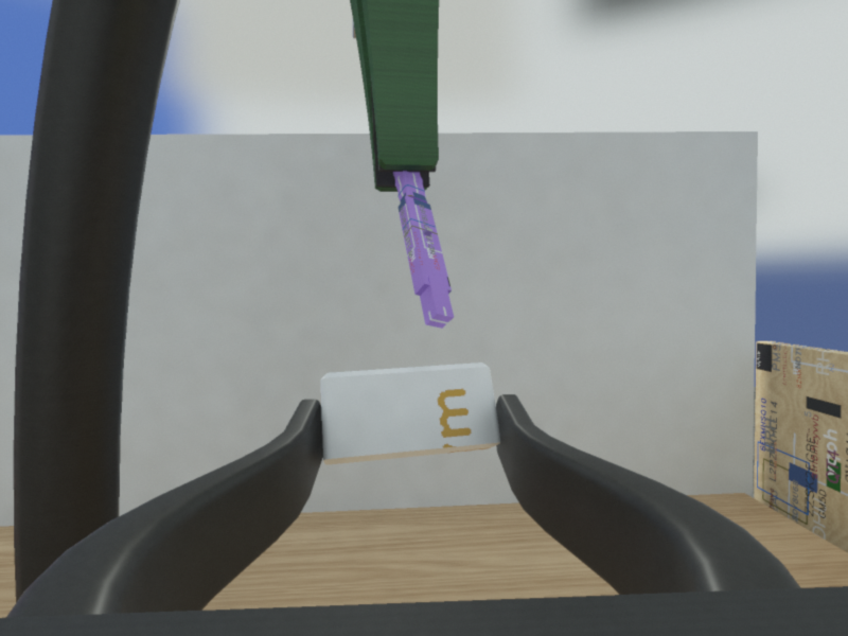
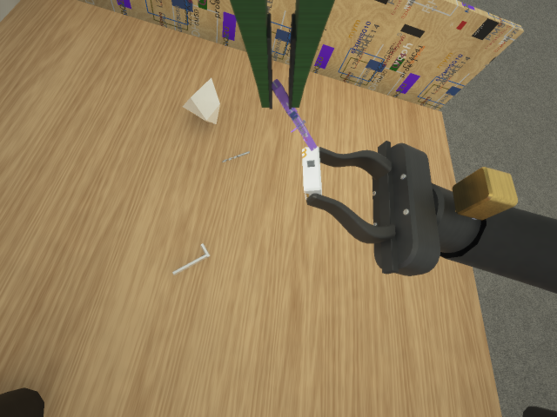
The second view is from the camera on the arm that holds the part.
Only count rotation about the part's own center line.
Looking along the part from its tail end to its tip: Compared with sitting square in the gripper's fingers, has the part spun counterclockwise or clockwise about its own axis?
Counterclockwise
